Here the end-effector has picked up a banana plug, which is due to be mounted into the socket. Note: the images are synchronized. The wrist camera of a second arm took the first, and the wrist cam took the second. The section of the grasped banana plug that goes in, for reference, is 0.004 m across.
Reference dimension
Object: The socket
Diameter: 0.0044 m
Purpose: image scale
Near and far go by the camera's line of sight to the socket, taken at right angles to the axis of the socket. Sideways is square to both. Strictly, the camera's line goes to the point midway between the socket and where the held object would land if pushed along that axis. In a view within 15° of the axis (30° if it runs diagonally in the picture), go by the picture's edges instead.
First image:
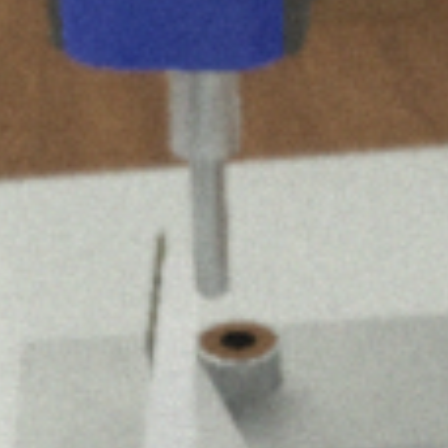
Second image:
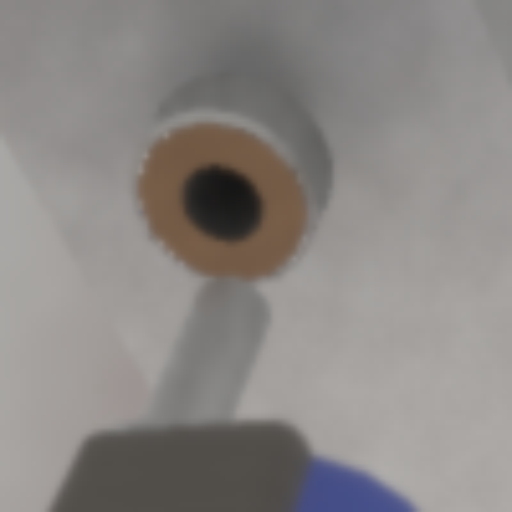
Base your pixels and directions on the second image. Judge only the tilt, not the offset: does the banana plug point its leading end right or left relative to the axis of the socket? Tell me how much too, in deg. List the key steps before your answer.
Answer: Leading end at x=234, y=306
10 mm back along its center line: x=194, y=401
If it were straight, that would be at x=194, y=401
The difference has a component of 0.0 px left
At about 21.54 px/mm, that's 0.0 / 21.54 = 0.0 mm
Its back end leans asin(0.0 / 10) = 0° that way
=> 0°
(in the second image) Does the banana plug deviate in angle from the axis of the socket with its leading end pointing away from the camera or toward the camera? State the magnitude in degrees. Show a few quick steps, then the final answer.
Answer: Leading end at x=234, y=306
10 mm back along its center line: x=194, y=401
If it were straight, that would be at x=194, y=401
The difference has a component of 0.0 px away from the camera
At about 16.98 px/mm, that's 0.0 / 16.98 = 0.0 mm
Its back end leans asin(0.0 / 10) = 0° that way
=> 0°
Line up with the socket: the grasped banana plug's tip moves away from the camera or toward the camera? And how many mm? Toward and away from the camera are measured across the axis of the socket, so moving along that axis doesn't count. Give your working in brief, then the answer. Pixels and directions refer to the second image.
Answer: The second image: leading end at x=234, y=306, socket at x=222, y=203
The first image: leading end at x=212, y=292, socket at x=238, y=340
Let g be the gap along the axis, d the offset away from the second image's camera, and s the offset to the right in the second image
s ≈ 2.6 mm
In the second image it looks 4.4 mm out along the axis: 0.48 g + 0.88 d - 0.02 s = 4.4
In the first image it looks 5.6 mm out along the axis: 0.86 g + 0.36 d - 0.36 s = 5.6
Solving: g = 7.1 mm, d = 1.2 mm
=> toward, 1.2 mm
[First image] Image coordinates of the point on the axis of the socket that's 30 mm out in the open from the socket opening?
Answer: x=229, y=100
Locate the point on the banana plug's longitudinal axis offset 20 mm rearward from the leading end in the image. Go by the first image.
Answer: x=205, y=130
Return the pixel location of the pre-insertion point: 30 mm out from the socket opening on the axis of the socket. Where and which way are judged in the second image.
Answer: x=84, y=501
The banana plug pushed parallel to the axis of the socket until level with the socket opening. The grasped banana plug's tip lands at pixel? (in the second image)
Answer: x=260, y=245
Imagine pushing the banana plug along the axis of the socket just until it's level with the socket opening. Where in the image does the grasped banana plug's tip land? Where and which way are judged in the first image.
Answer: x=215, y=345
